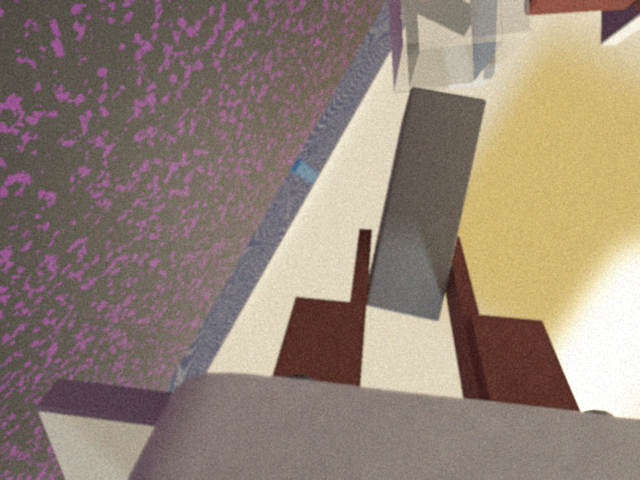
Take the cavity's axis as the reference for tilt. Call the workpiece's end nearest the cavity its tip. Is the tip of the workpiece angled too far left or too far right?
Too far right

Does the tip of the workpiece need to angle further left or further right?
Further left

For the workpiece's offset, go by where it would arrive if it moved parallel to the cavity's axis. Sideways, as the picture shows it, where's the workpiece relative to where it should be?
Too far left

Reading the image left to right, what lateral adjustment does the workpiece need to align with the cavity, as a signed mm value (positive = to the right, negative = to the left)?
+3 mm

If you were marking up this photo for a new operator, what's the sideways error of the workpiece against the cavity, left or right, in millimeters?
Left, 3 mm

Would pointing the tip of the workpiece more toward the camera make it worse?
No

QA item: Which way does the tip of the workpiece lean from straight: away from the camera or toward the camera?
The tip leans 5° away from the camera.

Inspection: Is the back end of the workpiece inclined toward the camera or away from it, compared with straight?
The back end is inclined 5° toward the camera.
